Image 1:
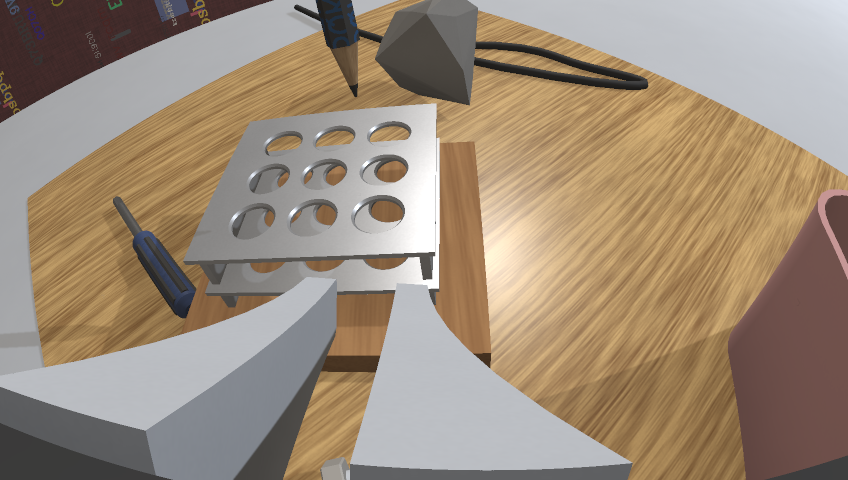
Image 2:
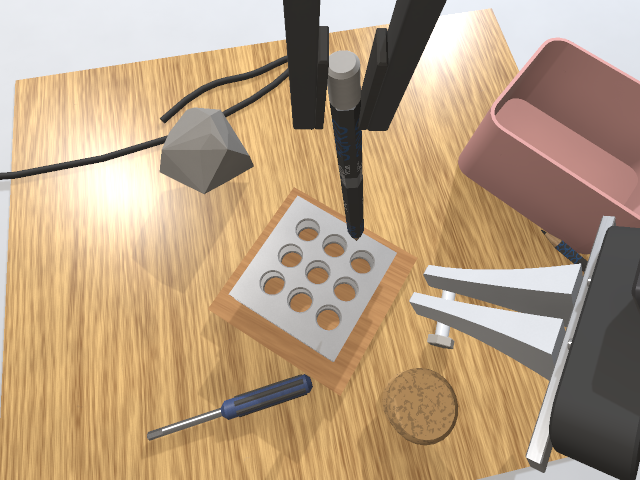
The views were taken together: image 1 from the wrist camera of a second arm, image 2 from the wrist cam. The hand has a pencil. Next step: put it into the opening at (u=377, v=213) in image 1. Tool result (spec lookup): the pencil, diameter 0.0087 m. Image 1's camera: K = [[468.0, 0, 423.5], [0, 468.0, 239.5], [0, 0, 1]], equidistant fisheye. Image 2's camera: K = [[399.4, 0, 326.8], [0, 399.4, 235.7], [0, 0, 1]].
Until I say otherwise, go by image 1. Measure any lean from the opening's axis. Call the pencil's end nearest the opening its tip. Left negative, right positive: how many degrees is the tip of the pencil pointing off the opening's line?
1.7°
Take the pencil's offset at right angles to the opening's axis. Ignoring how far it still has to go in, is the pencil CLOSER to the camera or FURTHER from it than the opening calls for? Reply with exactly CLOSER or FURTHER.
FURTHER
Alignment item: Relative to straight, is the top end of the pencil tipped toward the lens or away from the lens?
The top end is tipped 6.0° away from the lens.
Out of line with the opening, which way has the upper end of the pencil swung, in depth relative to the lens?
Away from the lens
